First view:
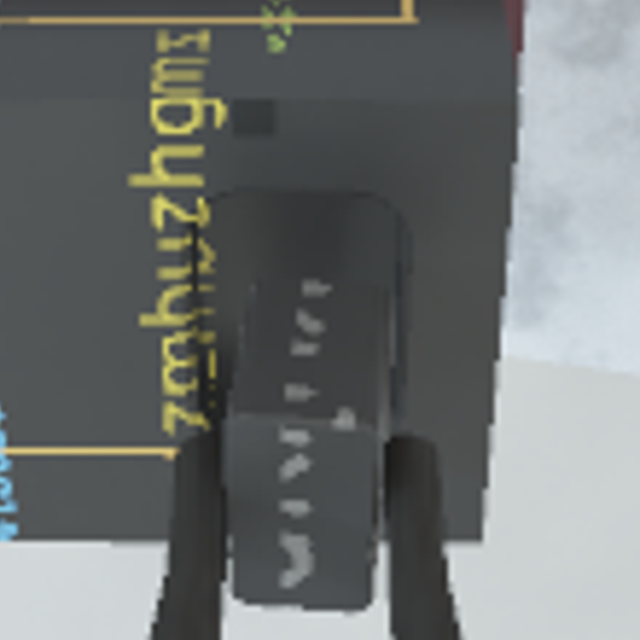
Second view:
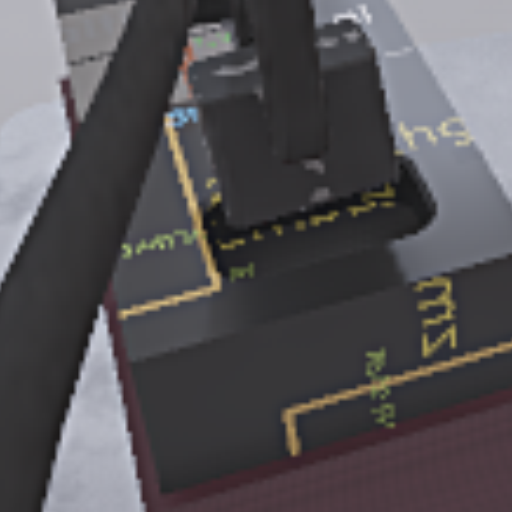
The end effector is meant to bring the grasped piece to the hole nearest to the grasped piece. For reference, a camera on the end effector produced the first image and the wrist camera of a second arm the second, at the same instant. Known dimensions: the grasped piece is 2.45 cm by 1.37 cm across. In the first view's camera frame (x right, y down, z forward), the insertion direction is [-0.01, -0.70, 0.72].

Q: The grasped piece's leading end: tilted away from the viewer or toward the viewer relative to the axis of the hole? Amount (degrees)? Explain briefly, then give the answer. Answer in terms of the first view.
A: If it were straight, the grasped piece would be seen about 38° from end-on
It's seen about 41° from end-on
Its tail end leans 41 - 38 = 3° away from the viewer, so its leading end points toward the viewer
Answer: 3° toward
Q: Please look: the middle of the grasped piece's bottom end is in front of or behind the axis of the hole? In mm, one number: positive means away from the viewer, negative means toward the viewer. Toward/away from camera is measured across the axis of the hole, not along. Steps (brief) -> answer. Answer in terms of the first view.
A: The first view: leading end at (321,376), hole at (296,329)
The second view: leading end at (309,183), hole at (314,211)
Let g be the gap along the axis, d the offset away from the first view's camera, and s the offset to the right in the first view
s ≈ 2.5 mm
In the first view it looks 4.5 mm out along the axis: 0.6 g + 0.8 d - 0.01 s = 4.5
In the second view it looks 4.0 mm out along the axis: 0.8 g - 0.09 d - 0.59 s = 4.0
Solving: g = 6.9 mm, d = 0.5 mm
Answer: 0.5
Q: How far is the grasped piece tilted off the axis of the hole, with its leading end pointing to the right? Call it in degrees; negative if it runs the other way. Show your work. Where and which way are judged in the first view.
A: Leading end at (321,376)
20 mm back along its center line: (301,521)
If it were straight, that would be at (321,513)
The difference has a component of 19.9 px to the left
At about 11.11 px/mm, that's 19.9 / 11.11 = 1.8 mm
Its tail end leans asin(1.8 / 20) = 5° that way, so its leading end points to the right
Answer: 5
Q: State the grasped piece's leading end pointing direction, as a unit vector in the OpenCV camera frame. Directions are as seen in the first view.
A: [0.08, -0.73, 0.68]
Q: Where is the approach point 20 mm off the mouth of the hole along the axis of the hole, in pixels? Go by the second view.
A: (296,95)
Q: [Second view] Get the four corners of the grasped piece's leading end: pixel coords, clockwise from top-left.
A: (219,186), (377,138), (401,179), (235,231)
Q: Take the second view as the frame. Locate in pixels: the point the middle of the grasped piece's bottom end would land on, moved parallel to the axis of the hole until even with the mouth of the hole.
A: (315,222)
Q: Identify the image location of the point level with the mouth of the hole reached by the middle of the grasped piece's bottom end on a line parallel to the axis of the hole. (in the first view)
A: (321,333)
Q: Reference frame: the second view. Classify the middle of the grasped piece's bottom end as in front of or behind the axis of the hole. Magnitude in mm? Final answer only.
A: 2.5 mm in front
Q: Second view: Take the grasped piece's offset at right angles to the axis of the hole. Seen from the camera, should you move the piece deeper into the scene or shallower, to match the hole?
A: Deeper
